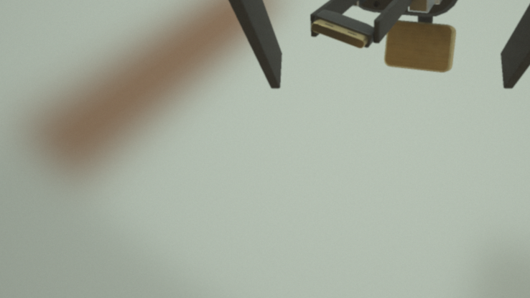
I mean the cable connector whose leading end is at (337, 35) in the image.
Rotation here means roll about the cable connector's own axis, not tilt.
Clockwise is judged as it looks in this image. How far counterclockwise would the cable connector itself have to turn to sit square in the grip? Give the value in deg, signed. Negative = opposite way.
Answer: +15.1
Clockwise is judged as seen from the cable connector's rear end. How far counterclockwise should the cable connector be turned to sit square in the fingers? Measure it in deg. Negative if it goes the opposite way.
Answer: -15.1
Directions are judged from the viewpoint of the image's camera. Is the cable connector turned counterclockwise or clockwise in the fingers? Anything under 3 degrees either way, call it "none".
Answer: clockwise
